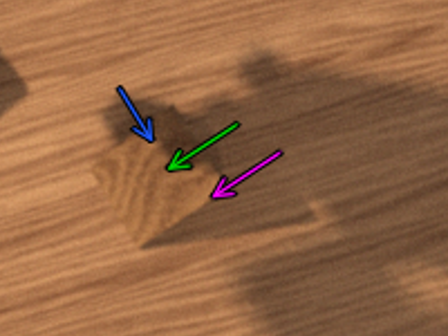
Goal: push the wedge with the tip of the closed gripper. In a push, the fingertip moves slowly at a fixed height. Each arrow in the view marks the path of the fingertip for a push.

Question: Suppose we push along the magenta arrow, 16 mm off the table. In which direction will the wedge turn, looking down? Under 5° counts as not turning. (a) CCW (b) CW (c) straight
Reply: b
